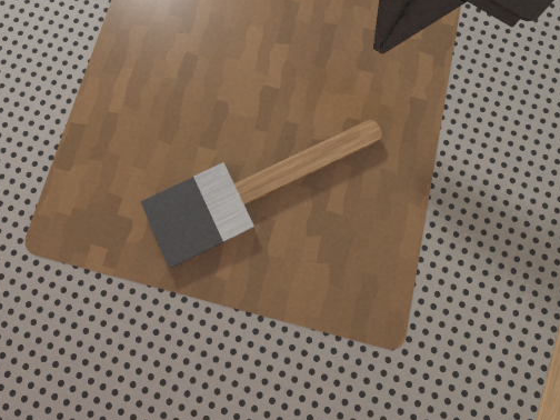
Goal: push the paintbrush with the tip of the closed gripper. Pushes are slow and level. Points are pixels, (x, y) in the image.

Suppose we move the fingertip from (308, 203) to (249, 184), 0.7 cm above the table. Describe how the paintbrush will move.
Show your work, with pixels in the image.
In the image, it goes mostly left.
The center of mass is at (241, 193).
The push's line passes above the center of mass.
Pushing left, above the center of mass, turns it counterclockwise.
Answer: It slides, and turns counterclockwise by about 20° (seen from above).
